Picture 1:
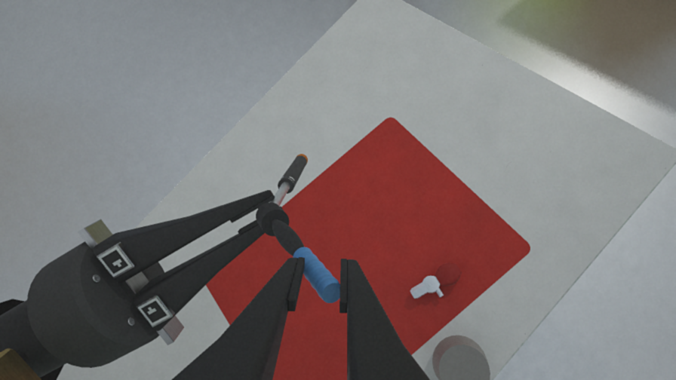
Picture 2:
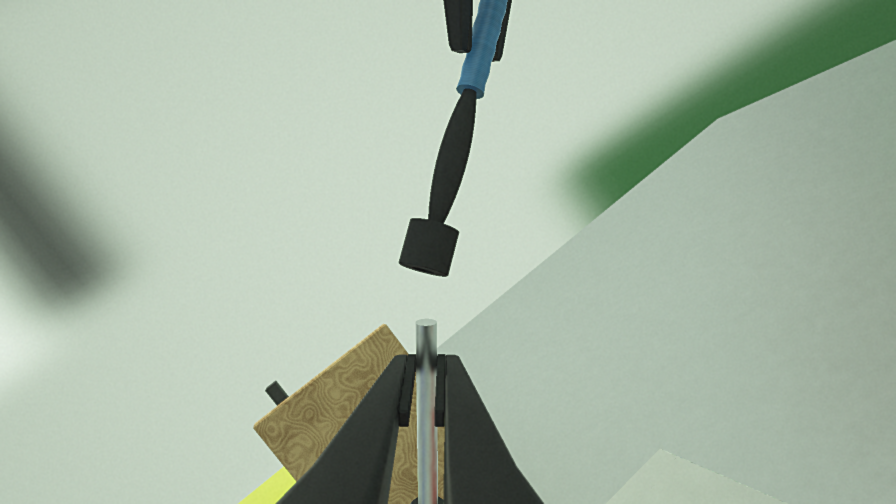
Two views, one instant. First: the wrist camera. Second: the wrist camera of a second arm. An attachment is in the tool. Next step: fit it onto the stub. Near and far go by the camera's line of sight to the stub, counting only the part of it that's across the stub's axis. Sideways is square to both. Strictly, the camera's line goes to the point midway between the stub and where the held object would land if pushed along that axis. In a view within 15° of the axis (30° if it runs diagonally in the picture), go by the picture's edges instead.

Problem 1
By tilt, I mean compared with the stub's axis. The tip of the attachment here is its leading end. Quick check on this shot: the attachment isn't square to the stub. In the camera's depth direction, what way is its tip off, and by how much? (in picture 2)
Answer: Toward the camera, 20.2°
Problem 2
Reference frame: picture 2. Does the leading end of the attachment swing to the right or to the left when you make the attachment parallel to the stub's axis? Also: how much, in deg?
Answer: Right, 15.3°
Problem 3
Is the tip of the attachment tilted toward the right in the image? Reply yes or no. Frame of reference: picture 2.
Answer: no
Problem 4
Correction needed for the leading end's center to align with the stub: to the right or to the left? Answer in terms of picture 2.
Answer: Right
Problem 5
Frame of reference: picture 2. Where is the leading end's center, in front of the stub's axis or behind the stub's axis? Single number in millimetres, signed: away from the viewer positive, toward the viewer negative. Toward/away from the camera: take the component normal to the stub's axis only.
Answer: 2.4
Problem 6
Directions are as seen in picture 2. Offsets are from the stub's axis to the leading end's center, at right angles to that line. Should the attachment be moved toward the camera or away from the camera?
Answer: toward the camera
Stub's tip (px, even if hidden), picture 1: [270, 210]
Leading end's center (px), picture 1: [269, 214]
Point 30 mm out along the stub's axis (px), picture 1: [260, 227]
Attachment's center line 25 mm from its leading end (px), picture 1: [282, 231]
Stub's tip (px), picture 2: [426, 322]
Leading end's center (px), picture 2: [423, 270]
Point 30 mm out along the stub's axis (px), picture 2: [425, 217]
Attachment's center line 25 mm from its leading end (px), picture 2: [444, 187]
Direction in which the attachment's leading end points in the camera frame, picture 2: [-0.25, 0.96, -0.14]
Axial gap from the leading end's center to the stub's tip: 14.6 mm
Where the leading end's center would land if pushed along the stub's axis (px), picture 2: [423, 319]
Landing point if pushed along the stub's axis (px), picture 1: [273, 207]
